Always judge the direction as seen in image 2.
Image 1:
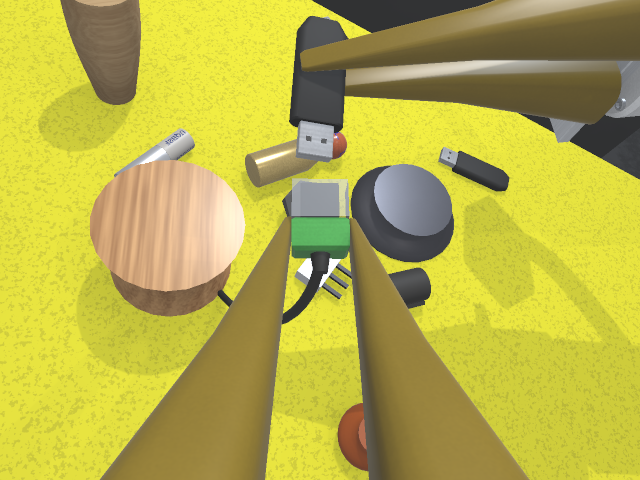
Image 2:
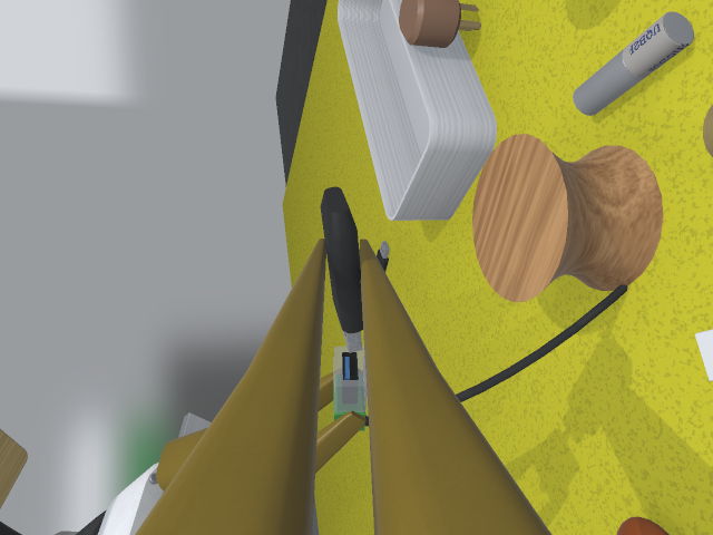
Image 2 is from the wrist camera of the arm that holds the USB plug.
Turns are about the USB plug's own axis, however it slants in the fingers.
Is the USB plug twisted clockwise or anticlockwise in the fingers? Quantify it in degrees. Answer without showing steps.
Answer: 13° anticlockwise
